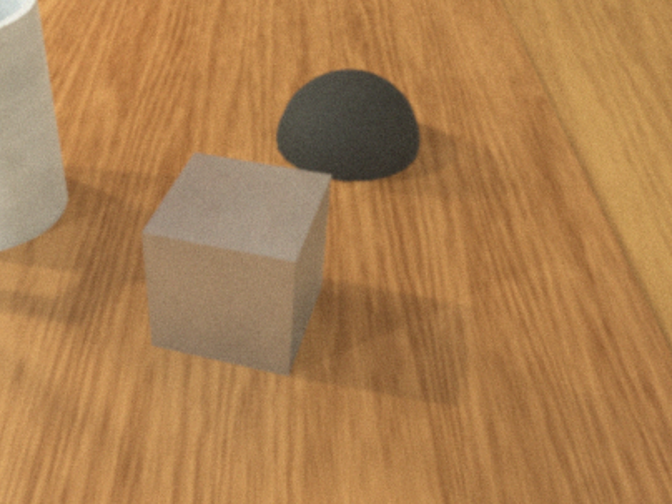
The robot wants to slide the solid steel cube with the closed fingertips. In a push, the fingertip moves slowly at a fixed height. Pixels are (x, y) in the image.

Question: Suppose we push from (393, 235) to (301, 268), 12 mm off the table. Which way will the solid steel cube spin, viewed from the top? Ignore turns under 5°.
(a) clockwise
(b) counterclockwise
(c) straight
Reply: c
